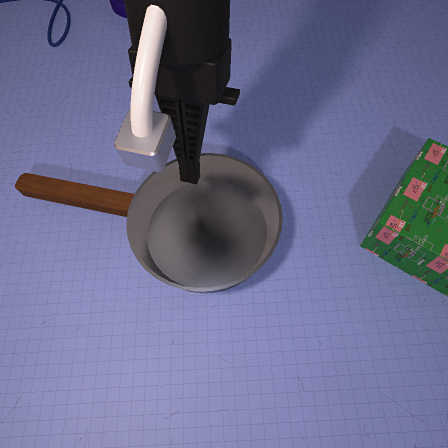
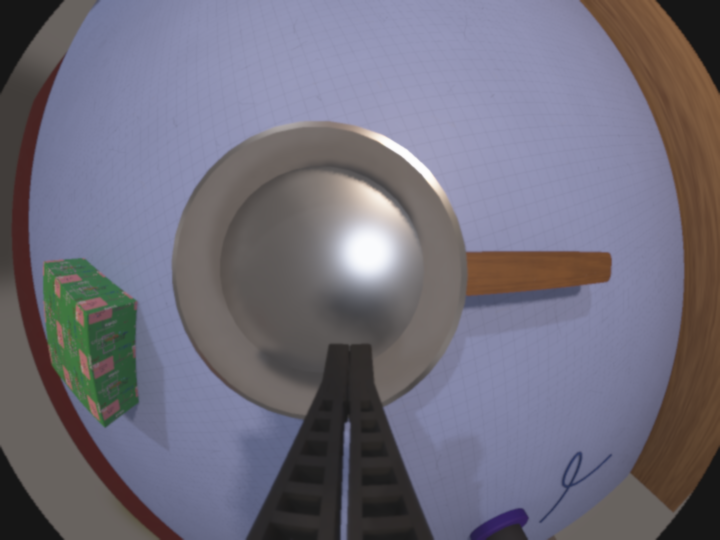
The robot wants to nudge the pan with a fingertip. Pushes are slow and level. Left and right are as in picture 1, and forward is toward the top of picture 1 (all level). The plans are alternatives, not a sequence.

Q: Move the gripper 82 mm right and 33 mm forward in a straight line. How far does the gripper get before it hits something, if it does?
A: All the way

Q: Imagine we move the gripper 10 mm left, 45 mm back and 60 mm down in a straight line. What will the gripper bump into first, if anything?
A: The pan

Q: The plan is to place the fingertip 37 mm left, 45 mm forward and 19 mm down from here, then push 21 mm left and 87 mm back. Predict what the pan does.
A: It slides, and turns counterclockwise by about 30° (seen from above).
